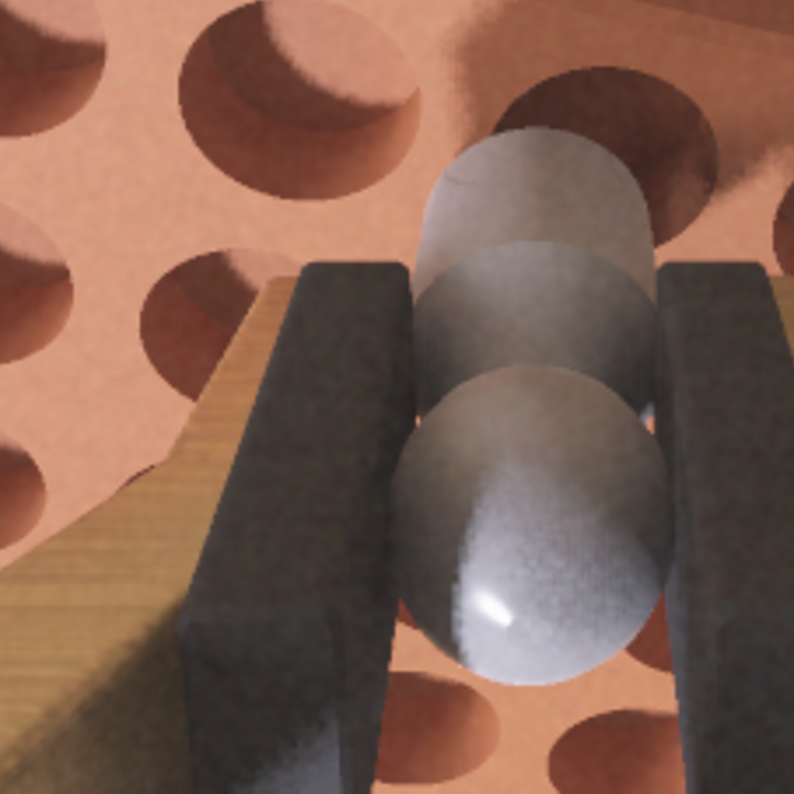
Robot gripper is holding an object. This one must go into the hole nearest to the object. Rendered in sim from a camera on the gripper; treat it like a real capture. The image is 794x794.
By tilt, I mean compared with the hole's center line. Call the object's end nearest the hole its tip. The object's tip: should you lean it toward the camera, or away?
toward

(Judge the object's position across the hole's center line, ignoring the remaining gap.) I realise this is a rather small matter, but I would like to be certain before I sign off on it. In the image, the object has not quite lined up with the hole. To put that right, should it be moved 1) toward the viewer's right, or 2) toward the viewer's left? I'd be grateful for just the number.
1

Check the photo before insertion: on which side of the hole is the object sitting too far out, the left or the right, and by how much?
The left, 6.0 mm

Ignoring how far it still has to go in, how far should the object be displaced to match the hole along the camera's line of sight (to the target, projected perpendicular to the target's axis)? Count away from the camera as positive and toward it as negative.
-3.7 mm

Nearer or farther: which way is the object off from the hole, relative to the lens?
Farther
